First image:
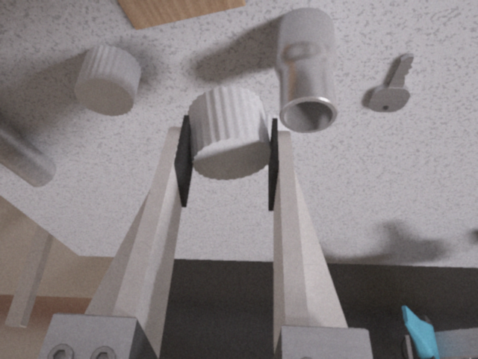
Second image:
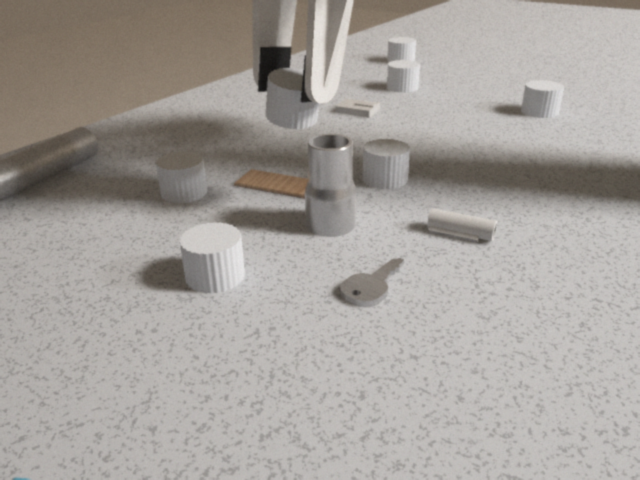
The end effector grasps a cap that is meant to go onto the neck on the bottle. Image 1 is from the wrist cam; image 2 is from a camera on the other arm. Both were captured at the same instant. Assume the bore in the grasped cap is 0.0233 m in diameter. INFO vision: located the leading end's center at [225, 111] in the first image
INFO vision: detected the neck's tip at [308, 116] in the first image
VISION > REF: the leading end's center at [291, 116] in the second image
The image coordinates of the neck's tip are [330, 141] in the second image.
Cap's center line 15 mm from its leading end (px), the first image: [230, 146]
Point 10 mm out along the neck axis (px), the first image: [309, 138]
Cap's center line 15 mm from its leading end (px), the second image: [294, 89]
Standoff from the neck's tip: 4.4 mm
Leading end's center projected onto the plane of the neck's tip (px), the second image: [291, 124]
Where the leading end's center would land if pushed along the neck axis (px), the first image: [226, 102]
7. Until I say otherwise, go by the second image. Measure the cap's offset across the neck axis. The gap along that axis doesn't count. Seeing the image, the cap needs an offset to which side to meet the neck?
The right
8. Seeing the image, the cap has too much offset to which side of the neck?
The left
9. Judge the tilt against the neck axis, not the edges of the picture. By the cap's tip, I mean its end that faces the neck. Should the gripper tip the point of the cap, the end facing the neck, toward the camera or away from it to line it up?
Toward the camera
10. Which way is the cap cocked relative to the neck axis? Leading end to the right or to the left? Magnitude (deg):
8° left
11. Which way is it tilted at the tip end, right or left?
left
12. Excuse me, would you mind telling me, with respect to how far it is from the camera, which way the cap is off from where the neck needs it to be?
Too far from the camera
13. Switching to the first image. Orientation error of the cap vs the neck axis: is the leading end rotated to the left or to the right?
Left
